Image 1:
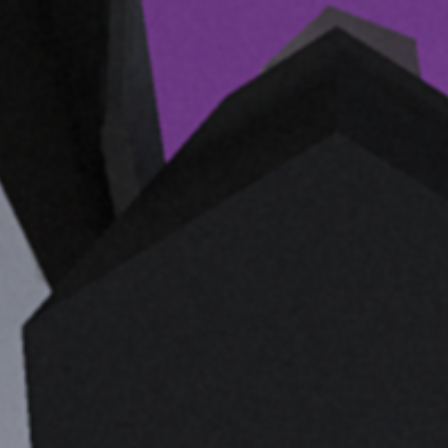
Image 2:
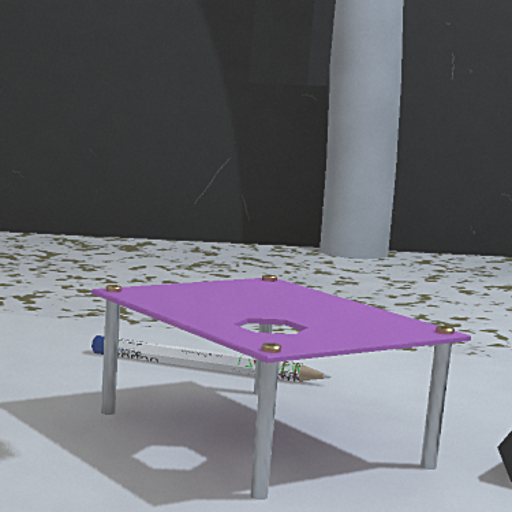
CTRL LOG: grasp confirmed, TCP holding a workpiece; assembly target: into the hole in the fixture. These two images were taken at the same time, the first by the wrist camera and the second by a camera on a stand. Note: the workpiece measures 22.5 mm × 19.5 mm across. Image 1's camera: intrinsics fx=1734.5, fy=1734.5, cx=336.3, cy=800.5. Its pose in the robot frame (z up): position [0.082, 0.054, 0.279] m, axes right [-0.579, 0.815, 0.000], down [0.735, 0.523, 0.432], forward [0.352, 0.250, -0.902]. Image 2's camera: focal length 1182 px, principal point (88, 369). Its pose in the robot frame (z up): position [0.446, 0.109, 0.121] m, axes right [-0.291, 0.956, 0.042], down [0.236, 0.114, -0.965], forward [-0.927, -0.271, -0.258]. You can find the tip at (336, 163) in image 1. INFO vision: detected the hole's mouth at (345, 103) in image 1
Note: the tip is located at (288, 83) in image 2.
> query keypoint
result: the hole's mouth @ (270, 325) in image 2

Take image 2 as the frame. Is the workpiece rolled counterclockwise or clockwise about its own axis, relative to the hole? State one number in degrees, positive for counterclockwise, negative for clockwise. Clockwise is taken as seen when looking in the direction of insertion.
-10.5
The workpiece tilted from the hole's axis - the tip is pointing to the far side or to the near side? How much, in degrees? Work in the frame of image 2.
0.0 degrees
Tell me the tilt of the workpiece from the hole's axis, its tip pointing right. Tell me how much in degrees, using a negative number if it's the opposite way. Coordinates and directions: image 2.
0.0
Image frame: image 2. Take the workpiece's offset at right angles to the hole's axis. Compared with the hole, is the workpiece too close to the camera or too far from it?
Too close
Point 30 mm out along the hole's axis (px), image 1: (346, 121)
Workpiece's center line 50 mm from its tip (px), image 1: (336, 241)
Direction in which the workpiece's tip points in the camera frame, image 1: [0.00, -0.43, 0.90]
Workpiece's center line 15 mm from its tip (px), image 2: (292, 29)
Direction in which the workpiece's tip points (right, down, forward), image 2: [-0.04, 0.97, 0.26]
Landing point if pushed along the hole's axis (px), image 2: (268, 326)
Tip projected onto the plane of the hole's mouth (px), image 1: (336, 106)
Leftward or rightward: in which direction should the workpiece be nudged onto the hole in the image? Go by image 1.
Rightward
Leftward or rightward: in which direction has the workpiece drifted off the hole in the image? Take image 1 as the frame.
Leftward
